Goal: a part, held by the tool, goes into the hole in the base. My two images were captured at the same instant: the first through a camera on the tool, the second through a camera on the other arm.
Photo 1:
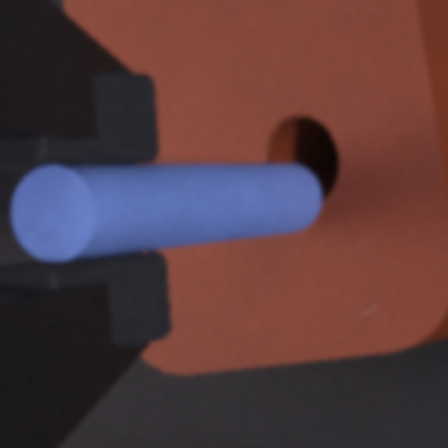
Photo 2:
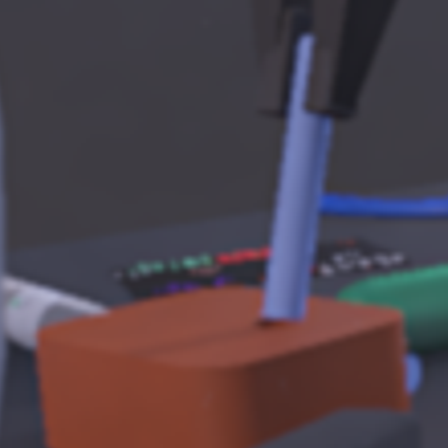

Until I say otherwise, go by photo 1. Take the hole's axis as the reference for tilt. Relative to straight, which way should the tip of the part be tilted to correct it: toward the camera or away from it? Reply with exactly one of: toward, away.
toward
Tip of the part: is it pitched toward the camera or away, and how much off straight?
Away, 16.5°
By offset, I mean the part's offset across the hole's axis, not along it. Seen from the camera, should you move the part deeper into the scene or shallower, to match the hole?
Shallower
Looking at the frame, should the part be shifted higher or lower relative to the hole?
Higher
